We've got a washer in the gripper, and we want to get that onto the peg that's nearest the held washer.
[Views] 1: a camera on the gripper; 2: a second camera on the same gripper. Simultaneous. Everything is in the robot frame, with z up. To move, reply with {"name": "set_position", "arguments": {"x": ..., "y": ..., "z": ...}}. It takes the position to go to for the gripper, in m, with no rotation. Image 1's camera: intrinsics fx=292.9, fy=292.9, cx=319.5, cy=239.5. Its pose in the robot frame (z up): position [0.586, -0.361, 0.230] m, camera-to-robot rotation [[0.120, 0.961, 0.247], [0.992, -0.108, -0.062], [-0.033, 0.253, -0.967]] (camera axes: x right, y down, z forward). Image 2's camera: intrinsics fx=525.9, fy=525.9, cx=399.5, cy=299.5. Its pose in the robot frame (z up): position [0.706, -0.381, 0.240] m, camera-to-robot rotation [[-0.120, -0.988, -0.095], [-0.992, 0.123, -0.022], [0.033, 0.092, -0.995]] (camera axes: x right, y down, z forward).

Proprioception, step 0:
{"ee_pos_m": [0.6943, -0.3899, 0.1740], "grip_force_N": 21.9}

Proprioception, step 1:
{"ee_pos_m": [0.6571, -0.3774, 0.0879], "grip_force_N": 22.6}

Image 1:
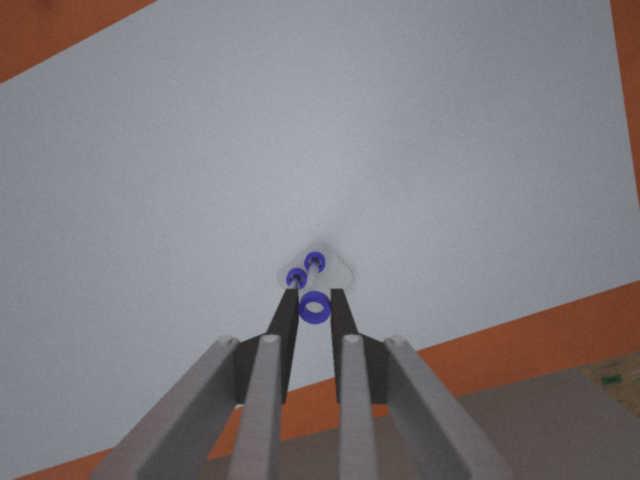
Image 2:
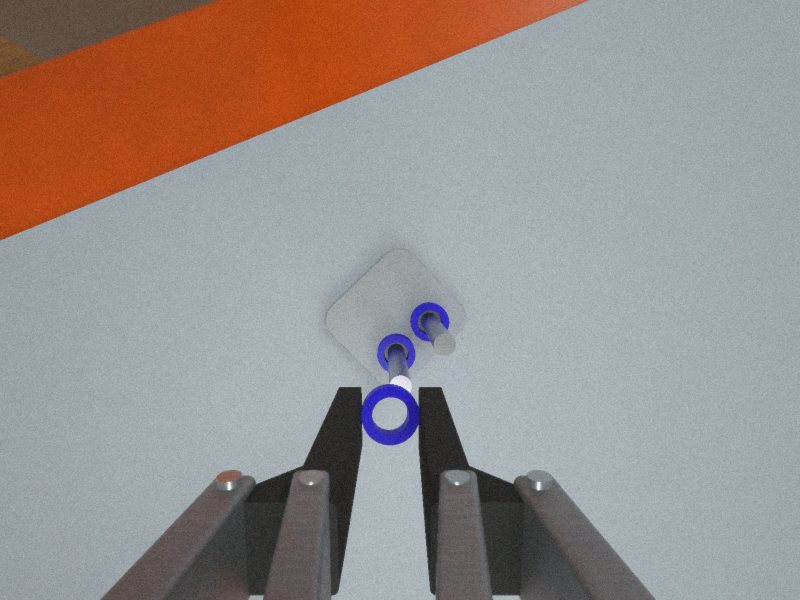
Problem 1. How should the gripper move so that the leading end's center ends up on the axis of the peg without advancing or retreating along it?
{"name": "set_position", "arguments": {"x": 0.6594, "y": -0.3818, "z": 0.0879}}
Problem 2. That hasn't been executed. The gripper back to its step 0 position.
{"name": "set_position", "arguments": {"x": 0.6943, "y": -0.3899, "z": 0.1740}}
